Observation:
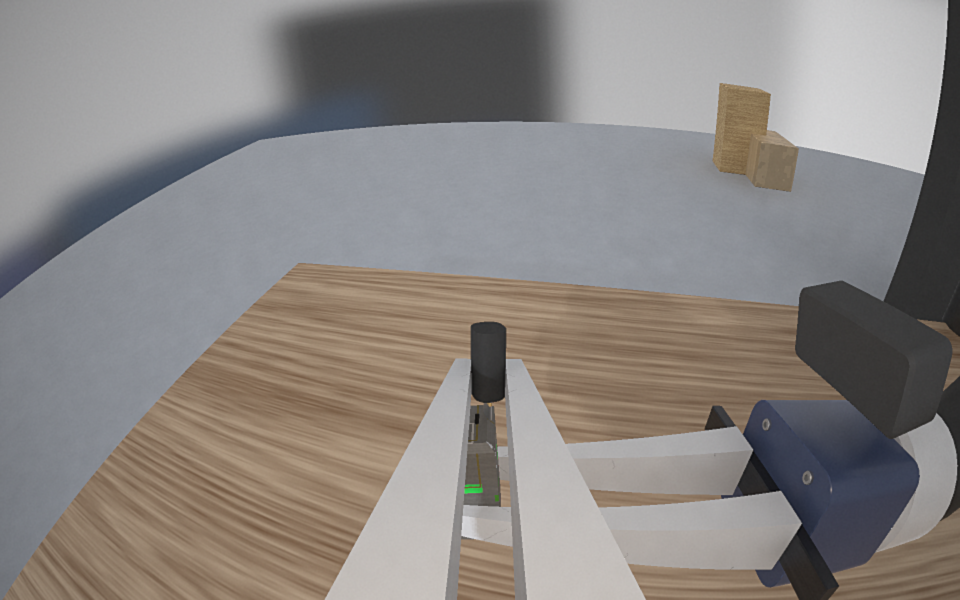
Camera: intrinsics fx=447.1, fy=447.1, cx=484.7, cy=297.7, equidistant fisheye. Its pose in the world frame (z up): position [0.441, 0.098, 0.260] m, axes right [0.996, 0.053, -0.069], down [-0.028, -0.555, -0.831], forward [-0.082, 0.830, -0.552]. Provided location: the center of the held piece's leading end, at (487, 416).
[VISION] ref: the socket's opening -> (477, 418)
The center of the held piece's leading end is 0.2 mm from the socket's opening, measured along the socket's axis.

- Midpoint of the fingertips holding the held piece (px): (488, 371)
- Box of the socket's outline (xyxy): [474, 413, 479, 424]
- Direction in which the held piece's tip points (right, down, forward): [0.00, 0.96, 0.27]
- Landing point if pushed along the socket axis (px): (487, 417)
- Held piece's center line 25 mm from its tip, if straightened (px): (481, 343)
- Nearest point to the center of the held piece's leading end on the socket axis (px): (476, 418)
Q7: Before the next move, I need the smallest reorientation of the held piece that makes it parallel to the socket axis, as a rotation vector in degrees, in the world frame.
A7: [3, -4, 1]
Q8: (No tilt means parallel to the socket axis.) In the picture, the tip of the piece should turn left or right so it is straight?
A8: right
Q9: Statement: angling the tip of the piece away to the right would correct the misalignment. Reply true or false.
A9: true
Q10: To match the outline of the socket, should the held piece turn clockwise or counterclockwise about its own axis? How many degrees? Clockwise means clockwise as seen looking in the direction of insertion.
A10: Clockwise, 19.1 degrees
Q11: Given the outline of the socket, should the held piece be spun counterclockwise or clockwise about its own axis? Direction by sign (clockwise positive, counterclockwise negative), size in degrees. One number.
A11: 19.1
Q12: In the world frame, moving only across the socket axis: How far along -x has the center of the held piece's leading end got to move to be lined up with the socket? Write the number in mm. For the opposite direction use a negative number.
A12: 3
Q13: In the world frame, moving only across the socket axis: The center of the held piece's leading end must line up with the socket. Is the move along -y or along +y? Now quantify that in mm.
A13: -y, 1 mm
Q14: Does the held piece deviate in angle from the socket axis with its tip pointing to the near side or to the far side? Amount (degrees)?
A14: Near side, 2.7 degrees
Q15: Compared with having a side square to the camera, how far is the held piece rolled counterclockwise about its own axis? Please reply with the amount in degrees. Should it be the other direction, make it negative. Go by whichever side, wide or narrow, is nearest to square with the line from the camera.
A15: 19.1
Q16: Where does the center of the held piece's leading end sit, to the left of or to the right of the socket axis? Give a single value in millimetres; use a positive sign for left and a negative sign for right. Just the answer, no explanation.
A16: -3
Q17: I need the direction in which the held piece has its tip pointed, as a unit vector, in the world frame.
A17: [-0.05, -0.31, -0.95]
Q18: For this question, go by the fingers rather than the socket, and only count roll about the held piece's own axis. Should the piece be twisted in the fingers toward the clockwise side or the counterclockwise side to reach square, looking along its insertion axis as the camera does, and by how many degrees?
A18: the clockwise side, 19.1 degrees
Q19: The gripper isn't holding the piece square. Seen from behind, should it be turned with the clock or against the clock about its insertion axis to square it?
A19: It should be turned with the clock.
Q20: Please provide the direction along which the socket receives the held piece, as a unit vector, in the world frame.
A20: [0.02, -0.25, -0.97]
